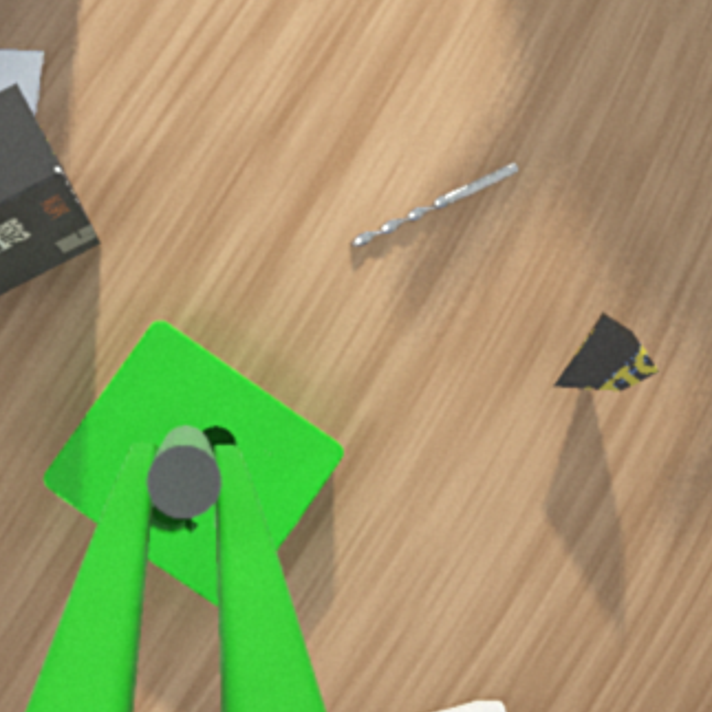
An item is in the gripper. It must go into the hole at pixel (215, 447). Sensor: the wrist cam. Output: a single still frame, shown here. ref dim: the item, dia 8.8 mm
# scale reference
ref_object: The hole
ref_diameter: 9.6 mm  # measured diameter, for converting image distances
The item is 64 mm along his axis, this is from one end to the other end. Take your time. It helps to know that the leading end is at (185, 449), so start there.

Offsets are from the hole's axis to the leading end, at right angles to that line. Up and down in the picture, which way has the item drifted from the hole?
Up

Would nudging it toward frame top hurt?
Yes
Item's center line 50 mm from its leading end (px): (184, 471)
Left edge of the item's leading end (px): (162, 449)
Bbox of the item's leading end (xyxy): [162, 425, 209, 472]
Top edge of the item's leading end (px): (185, 425)
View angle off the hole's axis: 3.8 degrees
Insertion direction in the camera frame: [0.00, 0.14, 0.99]
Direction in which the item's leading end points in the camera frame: [0.00, 0.14, 0.99]
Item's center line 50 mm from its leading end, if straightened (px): (185, 471)
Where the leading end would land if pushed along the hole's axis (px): (185, 439)
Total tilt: 0.0 degrees
